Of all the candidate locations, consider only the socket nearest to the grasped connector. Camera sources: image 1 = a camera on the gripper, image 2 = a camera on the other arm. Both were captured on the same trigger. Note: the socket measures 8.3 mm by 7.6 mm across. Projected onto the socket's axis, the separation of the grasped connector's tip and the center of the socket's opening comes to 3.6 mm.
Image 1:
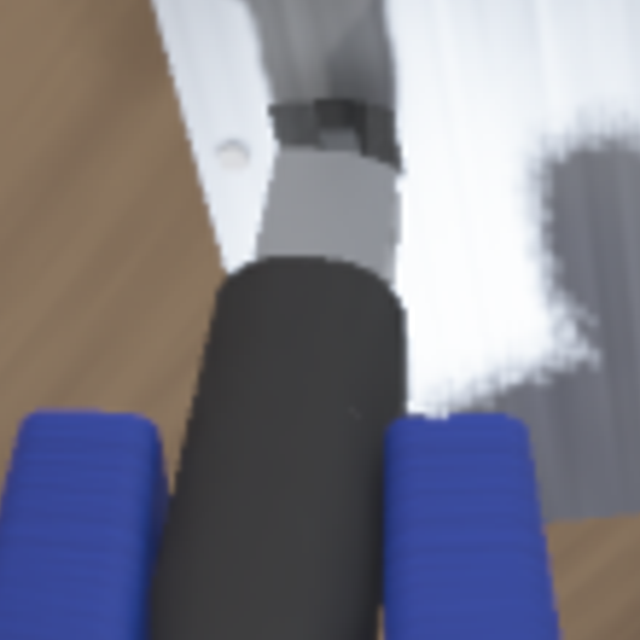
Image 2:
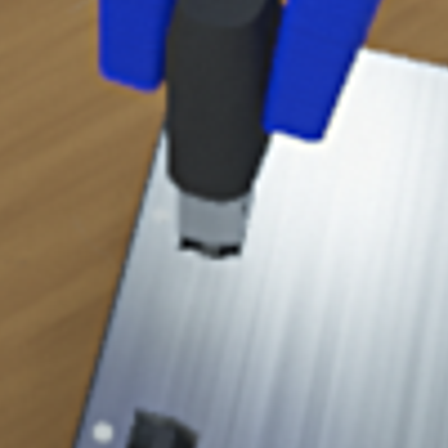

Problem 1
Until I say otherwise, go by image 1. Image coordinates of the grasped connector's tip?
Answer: [340, 196]
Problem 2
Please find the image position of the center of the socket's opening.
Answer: [338, 148]
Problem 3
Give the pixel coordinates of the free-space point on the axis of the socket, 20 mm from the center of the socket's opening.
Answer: [329, 396]
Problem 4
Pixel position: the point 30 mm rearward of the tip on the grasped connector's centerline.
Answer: [271, 594]
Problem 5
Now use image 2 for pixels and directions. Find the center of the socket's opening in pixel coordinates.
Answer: [214, 230]
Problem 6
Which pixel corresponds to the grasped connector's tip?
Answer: [217, 218]
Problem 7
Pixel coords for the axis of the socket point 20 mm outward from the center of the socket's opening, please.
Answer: [233, 131]
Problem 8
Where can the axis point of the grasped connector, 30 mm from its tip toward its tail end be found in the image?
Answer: [224, 48]
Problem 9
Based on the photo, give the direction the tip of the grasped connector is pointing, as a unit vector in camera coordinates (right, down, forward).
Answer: [0.06, 0.67, 0.74]
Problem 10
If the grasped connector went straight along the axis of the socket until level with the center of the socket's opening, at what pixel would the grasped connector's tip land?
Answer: [214, 235]
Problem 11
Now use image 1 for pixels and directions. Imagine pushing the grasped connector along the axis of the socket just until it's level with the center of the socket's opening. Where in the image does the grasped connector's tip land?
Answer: [341, 156]
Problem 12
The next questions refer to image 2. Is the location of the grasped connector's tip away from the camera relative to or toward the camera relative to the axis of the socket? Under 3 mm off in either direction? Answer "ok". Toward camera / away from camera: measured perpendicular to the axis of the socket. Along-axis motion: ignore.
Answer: ok
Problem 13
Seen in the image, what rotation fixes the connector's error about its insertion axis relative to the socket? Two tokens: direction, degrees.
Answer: anticlockwise 7
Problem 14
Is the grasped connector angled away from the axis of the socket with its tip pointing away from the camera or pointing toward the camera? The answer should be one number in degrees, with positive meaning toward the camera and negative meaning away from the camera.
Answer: 2
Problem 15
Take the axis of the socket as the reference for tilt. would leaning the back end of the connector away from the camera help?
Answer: no
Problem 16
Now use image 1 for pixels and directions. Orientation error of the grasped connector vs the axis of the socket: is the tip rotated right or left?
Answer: Right
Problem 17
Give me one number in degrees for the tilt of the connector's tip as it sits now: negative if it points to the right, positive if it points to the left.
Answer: -5°
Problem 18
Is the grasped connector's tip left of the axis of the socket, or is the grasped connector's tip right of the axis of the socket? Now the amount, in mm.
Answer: Right, 0.2 mm
